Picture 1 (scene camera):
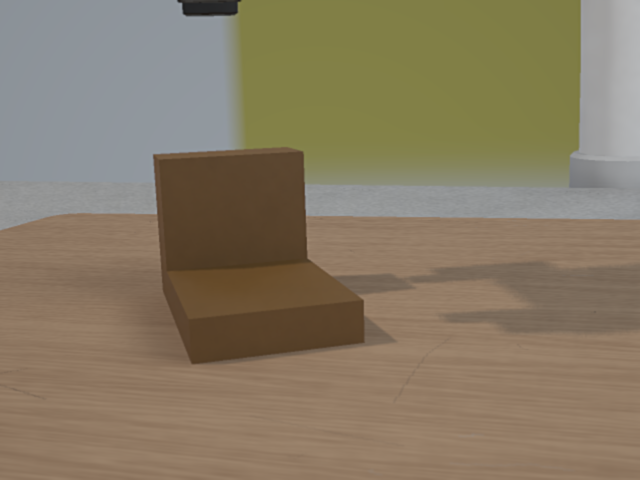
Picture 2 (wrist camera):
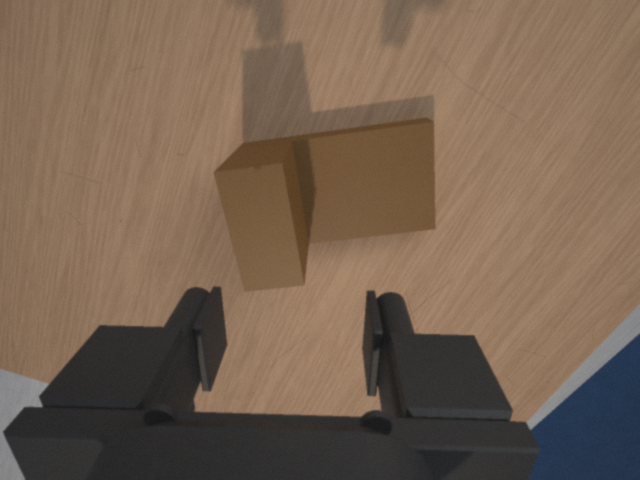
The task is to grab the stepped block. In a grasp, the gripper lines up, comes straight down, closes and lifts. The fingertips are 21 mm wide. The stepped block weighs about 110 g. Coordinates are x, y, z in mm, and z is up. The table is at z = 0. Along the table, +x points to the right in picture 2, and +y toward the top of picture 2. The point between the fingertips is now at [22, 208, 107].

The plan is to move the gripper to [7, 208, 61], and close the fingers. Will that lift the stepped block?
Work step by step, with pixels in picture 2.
Open fingertips: [213, 245] and [314, 247]
Their height above the table: 61 mm
Way in: clear.
Between the pads: nothing. They close 6 mm short of it.
Answer: No

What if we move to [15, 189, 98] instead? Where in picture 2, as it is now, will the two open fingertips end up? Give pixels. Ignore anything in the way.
[214, 345] and [336, 349]

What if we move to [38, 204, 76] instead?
[288, 275] and [399, 278]
